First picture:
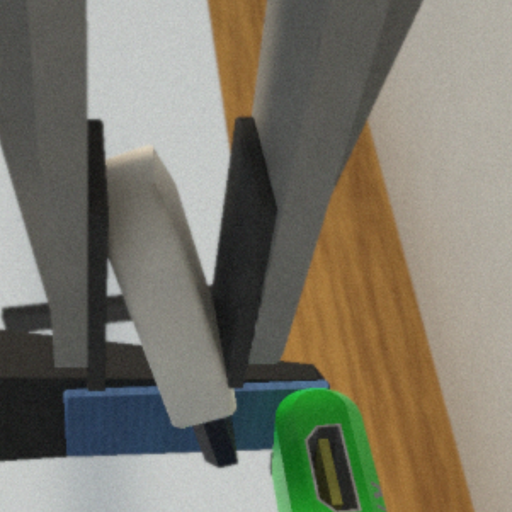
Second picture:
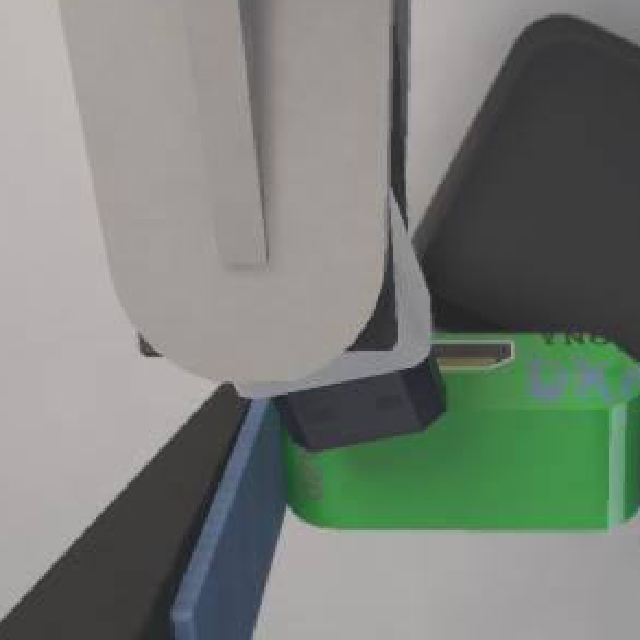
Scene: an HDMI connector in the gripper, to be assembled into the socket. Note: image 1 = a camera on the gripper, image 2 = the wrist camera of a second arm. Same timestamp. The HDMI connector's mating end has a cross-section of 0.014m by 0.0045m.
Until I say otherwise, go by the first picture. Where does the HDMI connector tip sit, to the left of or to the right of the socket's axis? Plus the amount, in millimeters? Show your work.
Leading end at [218, 436], socket at [330, 467]
Gap along the axis ≈ 1.8 mm
Pushed straight in, it lands at [218, 444]
Its miss has a component of 113.0 px to the left
Scale that way ≈ 7.26 px/mm
Offset = 113.0 / 7.26 = 15.6 mm
So: 15.6 mm left

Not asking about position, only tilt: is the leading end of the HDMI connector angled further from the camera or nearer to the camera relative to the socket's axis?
nearer

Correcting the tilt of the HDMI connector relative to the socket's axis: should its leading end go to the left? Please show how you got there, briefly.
Leading end at [218, 436]
30 mm back along its center line: [156, 256]
If it were straight, that would be at [216, 279]
The difference has a component of 66.4 px to the left
At about 8.37 px/mm, that's 66.4 / 8.37 = 7.9 mm
Its rear end leans asin(7.9 / 30) = 15° that way, so its leading end points to the right
So: yes

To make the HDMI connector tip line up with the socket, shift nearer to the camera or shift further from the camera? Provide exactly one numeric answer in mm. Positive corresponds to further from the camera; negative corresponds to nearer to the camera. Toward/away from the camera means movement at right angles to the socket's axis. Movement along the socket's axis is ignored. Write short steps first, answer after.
The first picture: leading end at [218, 436], socket at [330, 467]
The second picture: leading end at [369, 424], socket at [439, 355]
Let g be the gap along the axis, d the offset away from the first picture's camera, and s the offset to the right in the first picture
s ≈ -15.6 mm
In the first picture it looks 1.9 mm out along the axis: 0.59 g + 0.8 d + 0.08 s = 1.9
In the second picture it looks -5.7 mm out along the axis: 0.87 g + 0.12 d + 0.48 s = -5.7
Solving: g = 1.7 mm, d = 2.7 mm
So: -2.7
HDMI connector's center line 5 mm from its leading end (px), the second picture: [352, 383]
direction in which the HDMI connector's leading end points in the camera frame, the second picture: [0.28, 0.84, 0.47]
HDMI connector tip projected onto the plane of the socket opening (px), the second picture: [370, 442]

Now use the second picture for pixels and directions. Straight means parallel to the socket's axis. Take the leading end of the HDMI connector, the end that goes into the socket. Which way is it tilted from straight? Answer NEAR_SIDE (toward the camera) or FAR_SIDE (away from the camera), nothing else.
FAR_SIDE

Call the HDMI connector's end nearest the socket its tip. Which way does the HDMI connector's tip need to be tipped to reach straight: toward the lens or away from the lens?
Toward the lens, by 12°.
